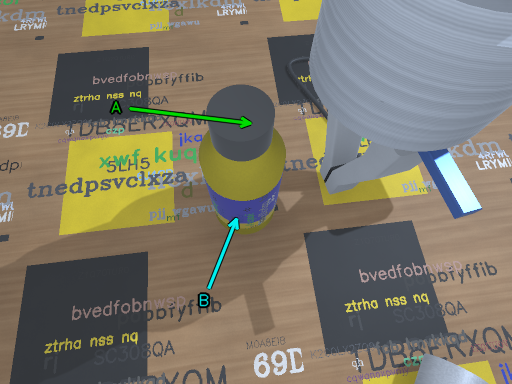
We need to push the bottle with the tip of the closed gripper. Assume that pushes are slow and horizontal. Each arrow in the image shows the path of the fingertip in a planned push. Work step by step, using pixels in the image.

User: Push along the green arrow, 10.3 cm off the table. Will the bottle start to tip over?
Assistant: Center of mass: [243, 176]
Path: [130, 108] to [249, 123]
The push is 10.3 cm up, and the edge of the base is 2.2 cm past the center of mass.
Tipping takes table friction over about 0.2, and most tables have more.
Answer: Yes.
